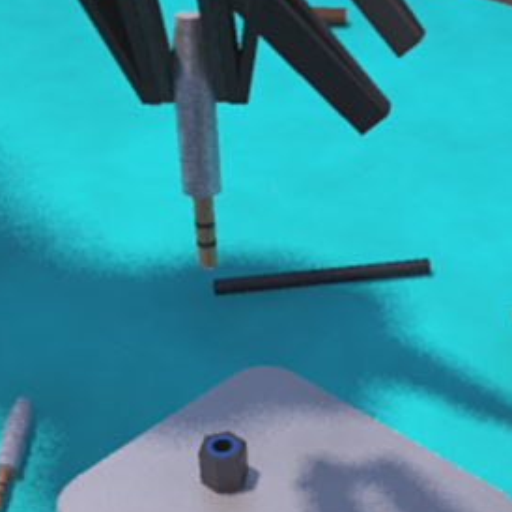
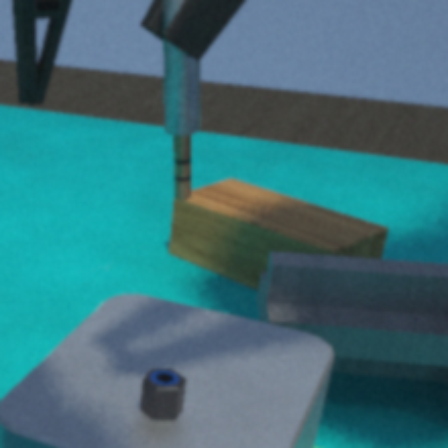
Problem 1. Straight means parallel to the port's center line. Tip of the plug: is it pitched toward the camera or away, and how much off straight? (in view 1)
Toward, 7°
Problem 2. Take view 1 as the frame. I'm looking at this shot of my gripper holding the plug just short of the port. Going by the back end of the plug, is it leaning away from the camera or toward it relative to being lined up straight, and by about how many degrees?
Away from the camera, 7°
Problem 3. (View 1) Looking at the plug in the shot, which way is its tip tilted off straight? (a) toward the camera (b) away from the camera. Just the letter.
a
